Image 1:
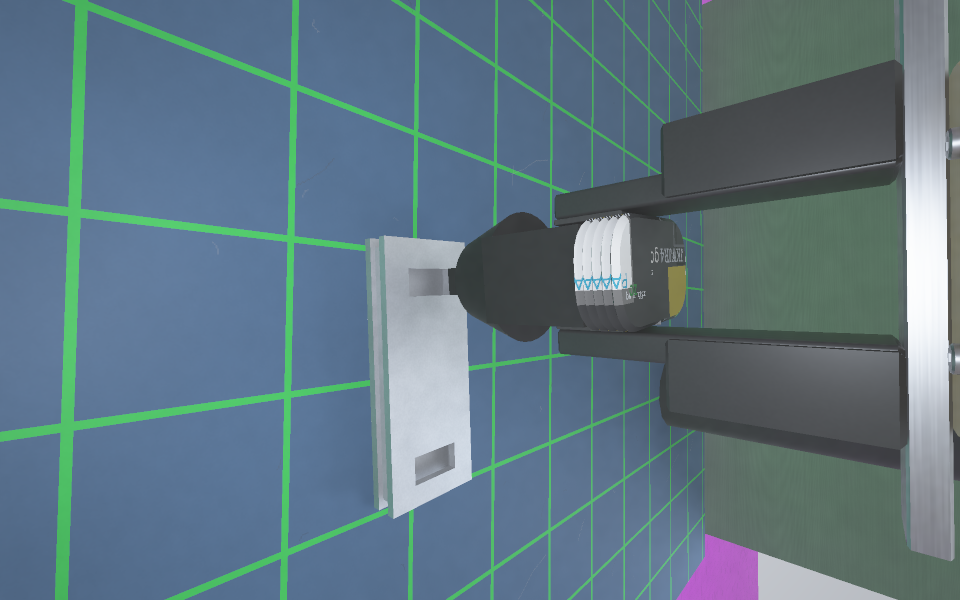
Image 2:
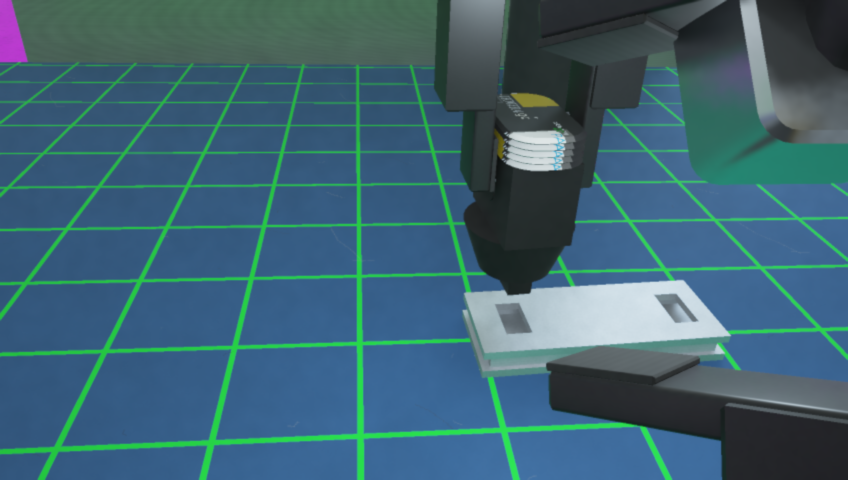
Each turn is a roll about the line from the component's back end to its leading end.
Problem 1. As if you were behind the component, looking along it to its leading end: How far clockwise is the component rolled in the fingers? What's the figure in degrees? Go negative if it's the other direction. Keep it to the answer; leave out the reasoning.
-3.0
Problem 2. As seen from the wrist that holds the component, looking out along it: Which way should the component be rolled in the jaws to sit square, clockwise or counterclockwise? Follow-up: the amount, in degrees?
Clockwise, 3.0 deg
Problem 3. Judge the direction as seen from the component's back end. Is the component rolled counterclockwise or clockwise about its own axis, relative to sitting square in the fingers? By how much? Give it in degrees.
Counterclockwise, 3.0 deg
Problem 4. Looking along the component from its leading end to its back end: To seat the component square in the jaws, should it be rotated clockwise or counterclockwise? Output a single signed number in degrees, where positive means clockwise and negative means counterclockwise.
-3.0
